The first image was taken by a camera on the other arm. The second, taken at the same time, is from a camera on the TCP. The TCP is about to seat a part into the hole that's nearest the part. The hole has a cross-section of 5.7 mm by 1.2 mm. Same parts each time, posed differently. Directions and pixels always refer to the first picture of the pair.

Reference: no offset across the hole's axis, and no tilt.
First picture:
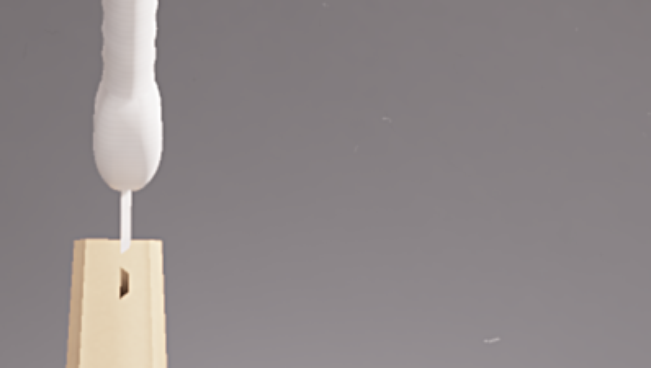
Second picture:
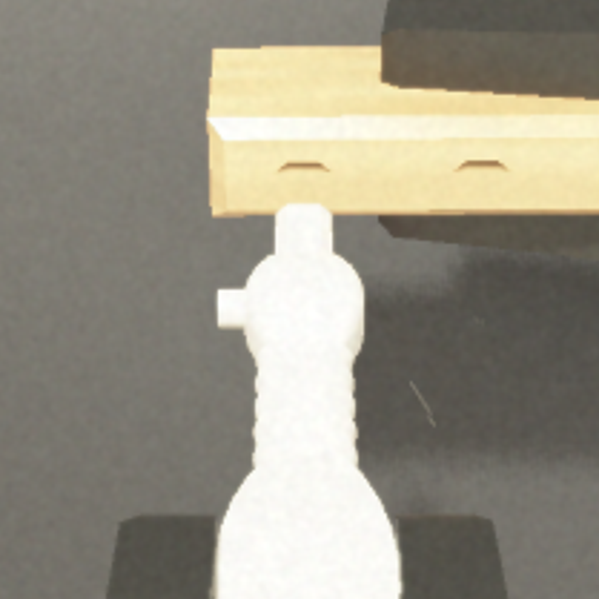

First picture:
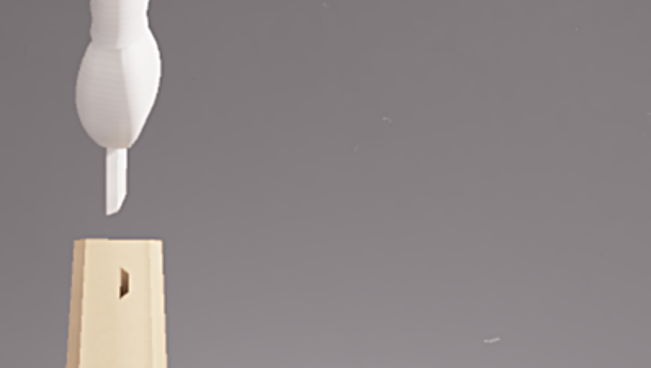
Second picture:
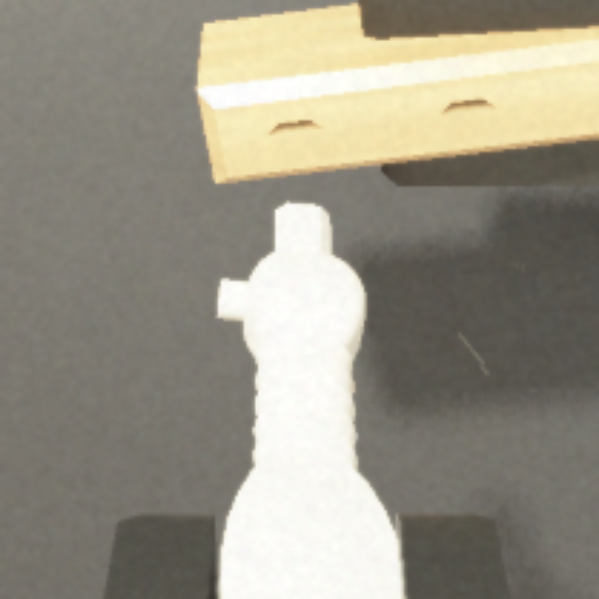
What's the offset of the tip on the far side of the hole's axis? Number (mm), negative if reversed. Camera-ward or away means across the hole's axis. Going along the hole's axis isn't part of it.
-0.7
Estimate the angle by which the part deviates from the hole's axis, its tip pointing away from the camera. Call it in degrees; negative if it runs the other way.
0
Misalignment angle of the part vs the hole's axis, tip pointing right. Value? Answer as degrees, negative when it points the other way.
0
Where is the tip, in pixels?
[117, 202]
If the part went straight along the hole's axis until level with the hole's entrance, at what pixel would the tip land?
[116, 286]
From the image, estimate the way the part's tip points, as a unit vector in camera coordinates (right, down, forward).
[-0.01, 0.81, 0.59]
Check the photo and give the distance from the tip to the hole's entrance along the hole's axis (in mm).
13.6 mm

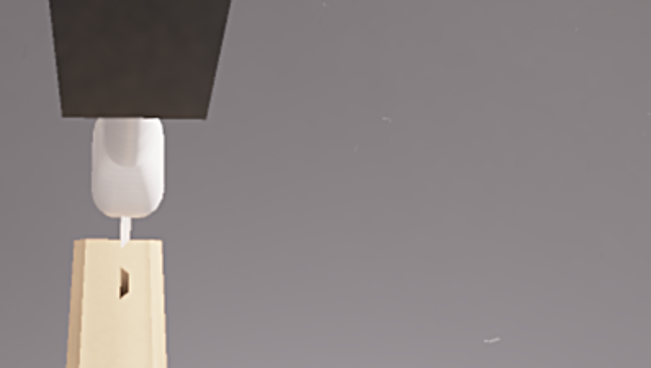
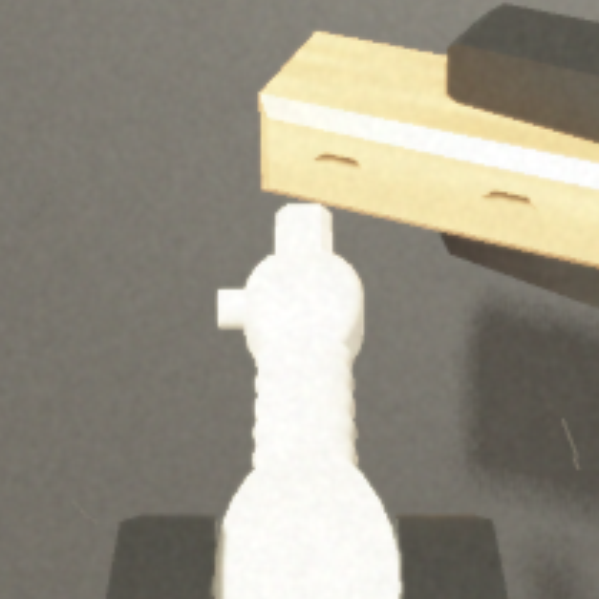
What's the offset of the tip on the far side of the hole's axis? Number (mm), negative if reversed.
-0.1
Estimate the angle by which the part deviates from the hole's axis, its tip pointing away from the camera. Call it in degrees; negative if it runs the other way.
24
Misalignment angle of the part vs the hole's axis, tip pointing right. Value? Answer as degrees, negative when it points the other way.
0
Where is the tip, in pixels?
[125, 228]
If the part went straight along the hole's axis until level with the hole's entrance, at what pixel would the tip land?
[124, 282]
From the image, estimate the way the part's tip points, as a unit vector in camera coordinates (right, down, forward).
[-0.01, 0.51, 0.86]
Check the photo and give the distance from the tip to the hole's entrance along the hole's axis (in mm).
9.0 mm

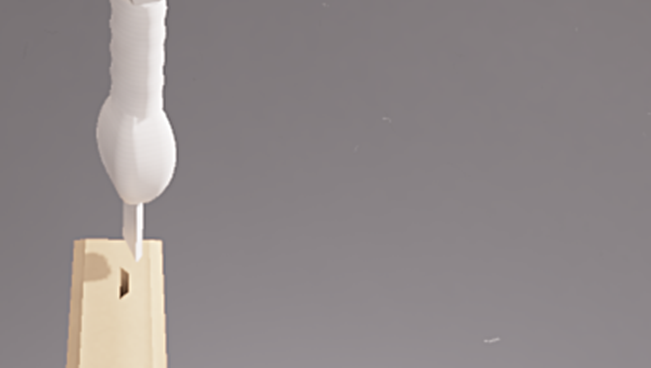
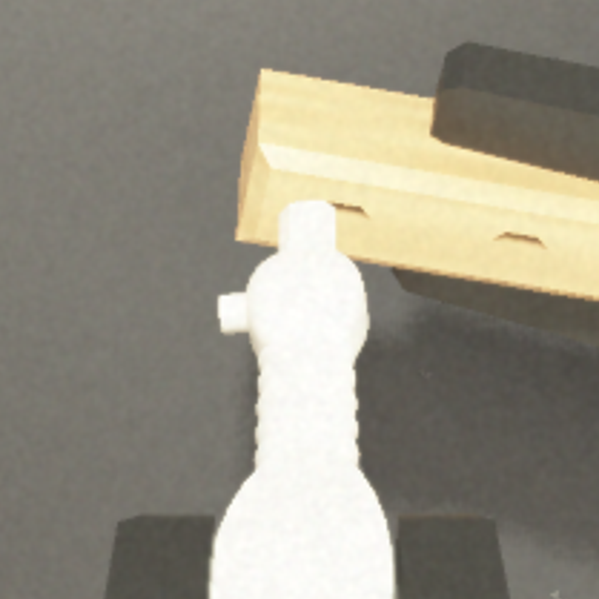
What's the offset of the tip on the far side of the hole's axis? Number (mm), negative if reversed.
3.8
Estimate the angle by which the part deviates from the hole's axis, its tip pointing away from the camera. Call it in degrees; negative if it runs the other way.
0
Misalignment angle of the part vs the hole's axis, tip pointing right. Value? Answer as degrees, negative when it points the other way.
0
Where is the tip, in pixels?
[133, 249]
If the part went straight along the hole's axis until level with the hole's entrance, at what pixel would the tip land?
[133, 261]
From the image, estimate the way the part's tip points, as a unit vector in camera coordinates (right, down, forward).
[0.00, 0.81, 0.59]
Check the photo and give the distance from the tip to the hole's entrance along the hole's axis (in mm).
2.1 mm
